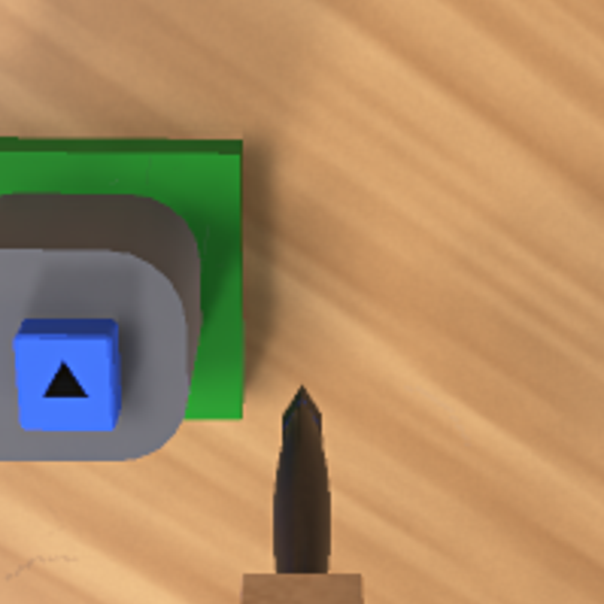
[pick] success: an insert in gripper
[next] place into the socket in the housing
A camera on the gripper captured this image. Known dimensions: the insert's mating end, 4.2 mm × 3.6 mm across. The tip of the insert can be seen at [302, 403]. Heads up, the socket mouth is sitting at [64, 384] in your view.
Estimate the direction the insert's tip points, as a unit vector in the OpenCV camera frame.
[0.00, -0.45, 0.89]

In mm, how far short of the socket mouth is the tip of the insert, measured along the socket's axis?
5 mm

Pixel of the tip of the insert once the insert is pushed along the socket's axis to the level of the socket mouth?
[302, 386]

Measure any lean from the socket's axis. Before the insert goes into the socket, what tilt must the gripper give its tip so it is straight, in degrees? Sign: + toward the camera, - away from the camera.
-2.2°

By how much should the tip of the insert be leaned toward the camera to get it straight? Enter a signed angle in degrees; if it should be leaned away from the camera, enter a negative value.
-2.2°
